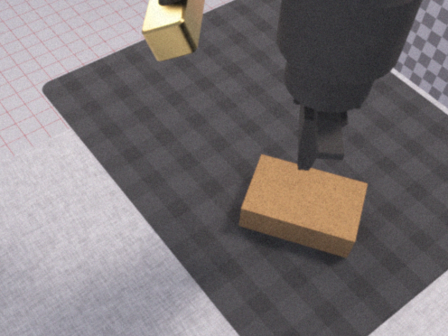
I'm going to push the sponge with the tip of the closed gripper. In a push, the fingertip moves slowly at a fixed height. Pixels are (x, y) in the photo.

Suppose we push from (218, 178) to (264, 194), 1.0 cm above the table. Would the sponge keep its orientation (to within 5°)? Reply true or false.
true

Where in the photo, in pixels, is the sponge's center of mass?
(303, 204)

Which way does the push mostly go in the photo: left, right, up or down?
right
